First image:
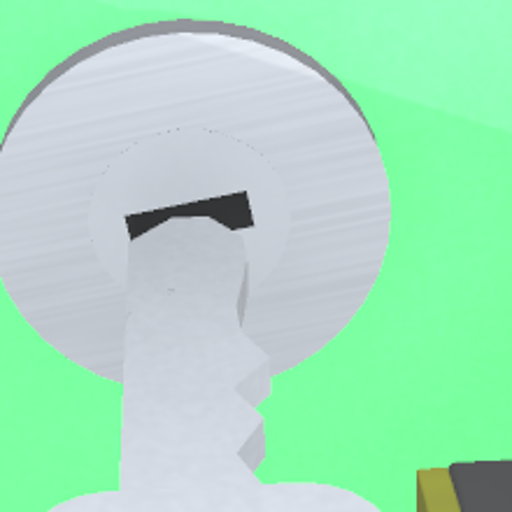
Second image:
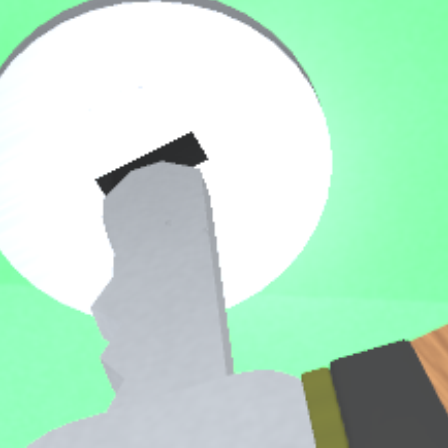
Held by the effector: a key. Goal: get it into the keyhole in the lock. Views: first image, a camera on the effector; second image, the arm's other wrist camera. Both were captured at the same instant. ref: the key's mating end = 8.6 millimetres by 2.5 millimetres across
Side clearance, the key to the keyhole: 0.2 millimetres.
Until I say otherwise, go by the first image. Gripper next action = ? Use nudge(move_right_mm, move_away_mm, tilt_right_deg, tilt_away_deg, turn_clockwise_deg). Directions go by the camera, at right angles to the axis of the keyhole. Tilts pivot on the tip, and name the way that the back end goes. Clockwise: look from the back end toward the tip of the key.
nudge(0.0, 0.0, 0, 0, -10)
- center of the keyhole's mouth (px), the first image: (189, 220)
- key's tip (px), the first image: (190, 233)
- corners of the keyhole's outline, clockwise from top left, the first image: (124, 215), (246, 190), (254, 225), (133, 250)
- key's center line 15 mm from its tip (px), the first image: (196, 363)
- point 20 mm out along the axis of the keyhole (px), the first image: (198, 398)
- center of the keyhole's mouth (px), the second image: (151, 169)
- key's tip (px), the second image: (151, 179)
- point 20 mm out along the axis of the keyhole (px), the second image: (158, 321)
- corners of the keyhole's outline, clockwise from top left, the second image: (94, 179), (192, 130), (209, 159), (111, 207)
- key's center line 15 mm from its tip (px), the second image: (156, 291)
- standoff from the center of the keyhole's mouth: 2 mm
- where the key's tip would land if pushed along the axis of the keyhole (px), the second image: (151, 169)
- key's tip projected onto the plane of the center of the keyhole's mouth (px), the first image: (189, 220)
